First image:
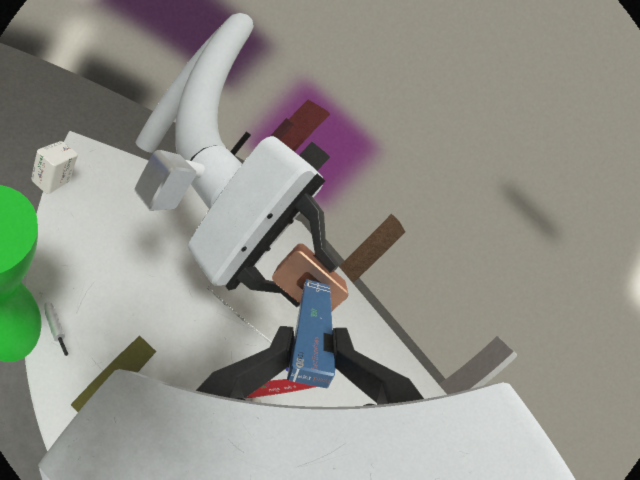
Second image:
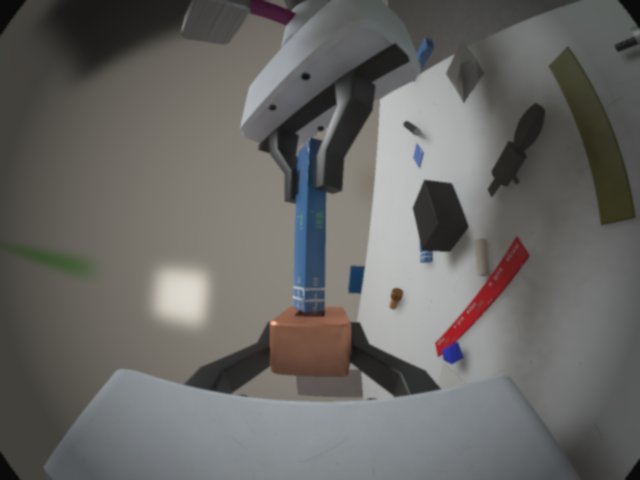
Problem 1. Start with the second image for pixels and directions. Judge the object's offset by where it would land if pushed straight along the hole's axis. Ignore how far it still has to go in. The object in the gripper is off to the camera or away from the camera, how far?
Away from the camera, 3.1 mm.
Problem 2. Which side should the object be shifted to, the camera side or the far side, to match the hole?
The camera side, 3.1 mm.
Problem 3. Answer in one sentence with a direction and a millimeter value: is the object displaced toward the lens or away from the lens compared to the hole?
It is displaced 3.1 mm away from the lens.
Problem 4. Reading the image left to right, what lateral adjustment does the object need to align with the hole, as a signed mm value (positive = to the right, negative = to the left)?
+1.3 mm
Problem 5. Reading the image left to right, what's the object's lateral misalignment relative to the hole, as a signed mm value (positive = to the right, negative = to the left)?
-1.3 mm
